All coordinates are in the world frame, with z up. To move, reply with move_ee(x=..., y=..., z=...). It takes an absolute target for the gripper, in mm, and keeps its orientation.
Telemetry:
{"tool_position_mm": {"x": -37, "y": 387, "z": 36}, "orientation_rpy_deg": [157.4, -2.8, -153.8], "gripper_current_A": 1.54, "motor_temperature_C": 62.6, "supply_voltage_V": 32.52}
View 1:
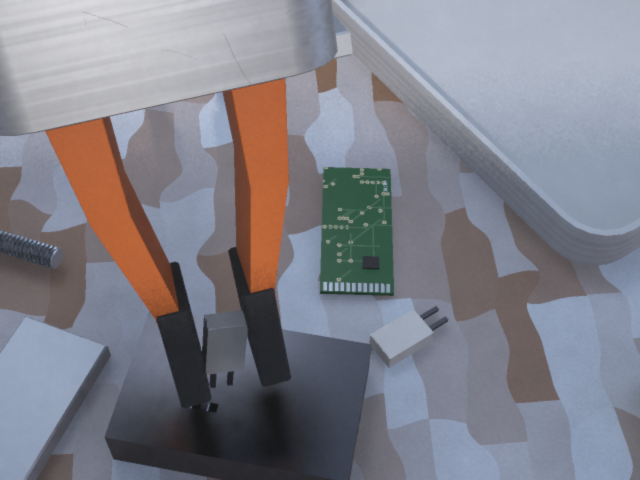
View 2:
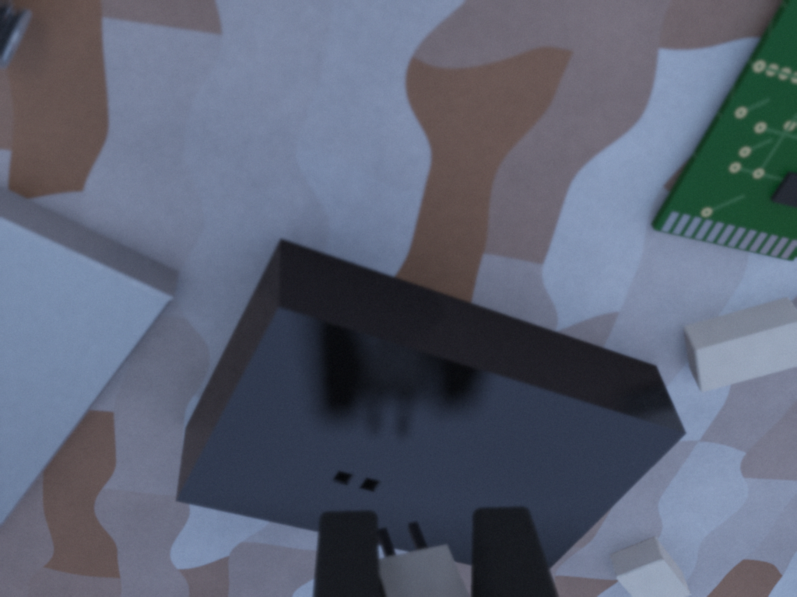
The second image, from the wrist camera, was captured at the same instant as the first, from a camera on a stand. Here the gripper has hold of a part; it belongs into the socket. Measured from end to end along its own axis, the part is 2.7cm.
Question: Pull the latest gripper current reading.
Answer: 1.54 A

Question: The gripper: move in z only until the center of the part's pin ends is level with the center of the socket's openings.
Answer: move_ee(x=-37, y=387, z=26)

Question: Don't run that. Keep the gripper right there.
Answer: move_ee(x=-37, y=387, z=36)
